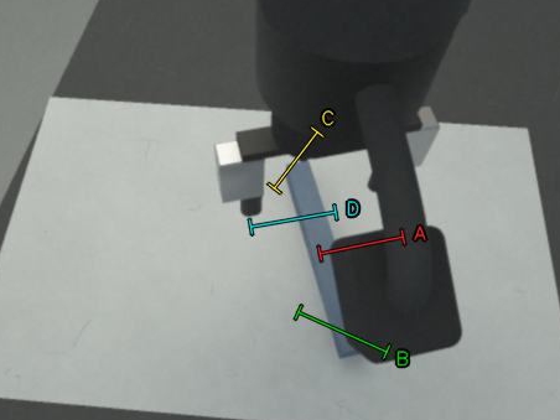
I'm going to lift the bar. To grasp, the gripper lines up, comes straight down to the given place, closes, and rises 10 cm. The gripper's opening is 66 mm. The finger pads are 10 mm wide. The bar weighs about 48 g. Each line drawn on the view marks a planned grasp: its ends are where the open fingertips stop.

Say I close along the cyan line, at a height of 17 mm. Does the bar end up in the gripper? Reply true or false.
false
